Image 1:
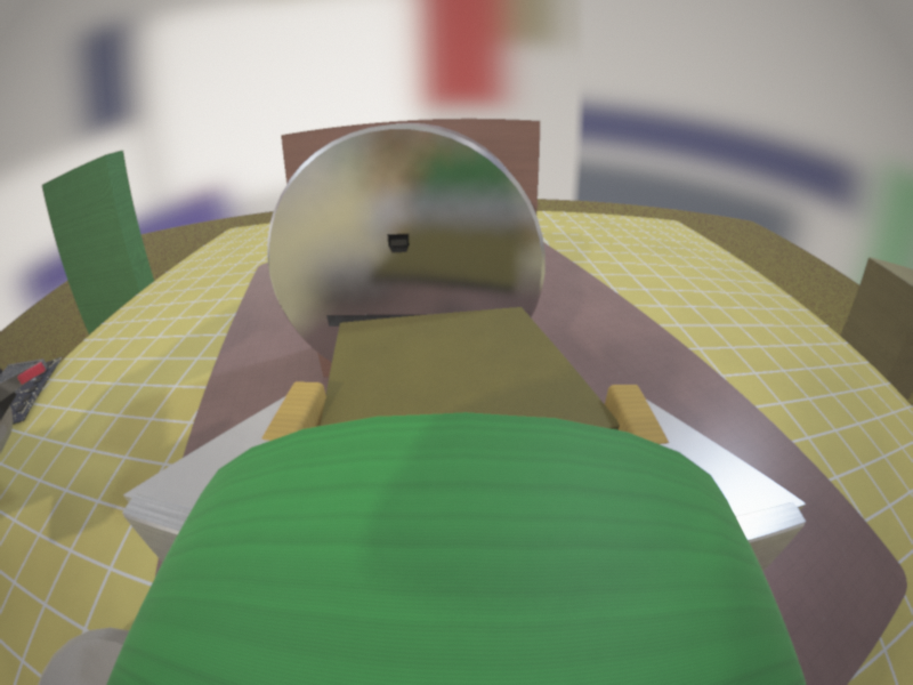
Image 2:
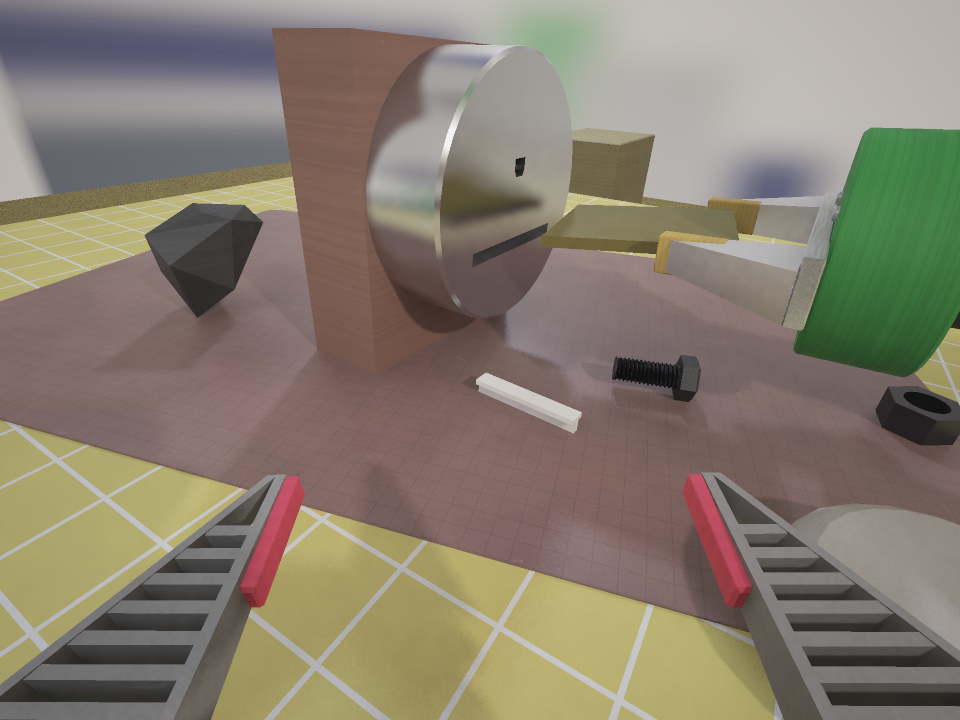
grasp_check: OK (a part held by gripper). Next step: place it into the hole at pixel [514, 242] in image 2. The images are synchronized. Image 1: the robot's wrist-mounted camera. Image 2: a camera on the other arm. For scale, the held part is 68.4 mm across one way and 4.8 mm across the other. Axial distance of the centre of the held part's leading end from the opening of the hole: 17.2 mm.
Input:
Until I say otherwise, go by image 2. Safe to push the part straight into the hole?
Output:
No. Swing the part's rear end 9° down in the image and 10° toward the camera, pivoting on its leading end. Move the part 13.5 mm down in the image and 10.2 mm toward the camera. Then guide it straight in.

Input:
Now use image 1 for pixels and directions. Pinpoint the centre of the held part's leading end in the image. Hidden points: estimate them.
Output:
[432, 320]

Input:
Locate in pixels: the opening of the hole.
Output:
[404, 320]

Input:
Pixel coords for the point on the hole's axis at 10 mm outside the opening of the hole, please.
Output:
[401, 332]

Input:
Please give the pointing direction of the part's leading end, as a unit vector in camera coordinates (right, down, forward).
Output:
[-0.16, -0.44, 0.88]

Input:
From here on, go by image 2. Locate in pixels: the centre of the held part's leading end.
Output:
[561, 223]

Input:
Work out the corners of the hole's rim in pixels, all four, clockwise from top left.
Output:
[472, 254], [548, 222], [546, 233], [472, 267]

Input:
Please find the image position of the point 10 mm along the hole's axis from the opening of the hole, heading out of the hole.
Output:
[532, 247]

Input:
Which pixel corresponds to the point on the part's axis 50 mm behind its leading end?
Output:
[673, 228]

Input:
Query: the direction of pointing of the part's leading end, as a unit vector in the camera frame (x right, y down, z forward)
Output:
[-0.92, -0.14, 0.36]

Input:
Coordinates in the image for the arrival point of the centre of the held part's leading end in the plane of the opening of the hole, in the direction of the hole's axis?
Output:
[529, 216]

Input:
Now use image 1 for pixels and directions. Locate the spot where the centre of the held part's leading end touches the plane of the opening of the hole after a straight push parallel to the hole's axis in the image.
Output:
[436, 299]

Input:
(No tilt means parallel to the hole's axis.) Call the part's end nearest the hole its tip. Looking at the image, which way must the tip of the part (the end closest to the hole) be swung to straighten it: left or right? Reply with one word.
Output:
right

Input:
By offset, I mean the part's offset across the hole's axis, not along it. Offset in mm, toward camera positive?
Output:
12.9 mm

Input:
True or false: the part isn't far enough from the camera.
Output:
True
